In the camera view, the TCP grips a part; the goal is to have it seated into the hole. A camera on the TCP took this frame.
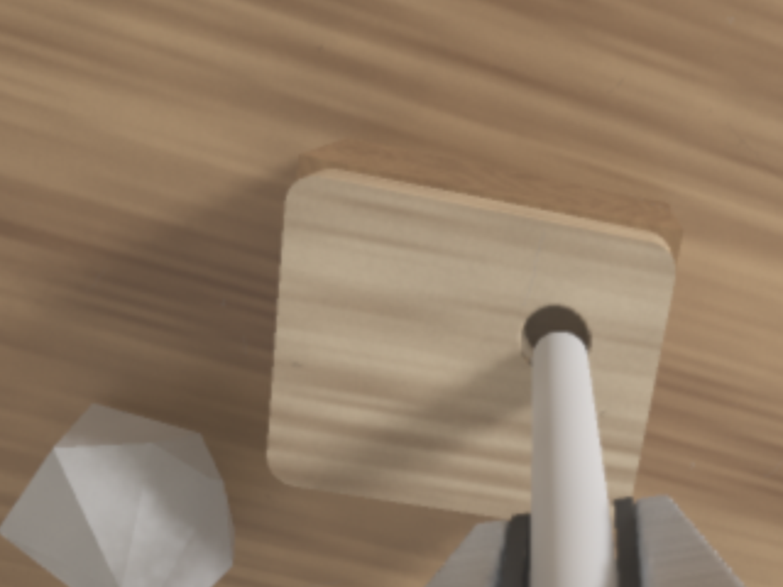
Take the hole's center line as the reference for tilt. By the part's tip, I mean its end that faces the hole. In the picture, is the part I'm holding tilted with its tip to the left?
Yes
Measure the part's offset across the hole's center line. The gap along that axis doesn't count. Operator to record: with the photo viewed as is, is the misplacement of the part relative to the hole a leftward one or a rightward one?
Rightward
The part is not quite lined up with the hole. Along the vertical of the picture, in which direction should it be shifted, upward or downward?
Upward
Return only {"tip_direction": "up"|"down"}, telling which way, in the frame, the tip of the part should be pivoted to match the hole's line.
{"tip_direction": "down"}
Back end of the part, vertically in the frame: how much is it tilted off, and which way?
2.1°, down
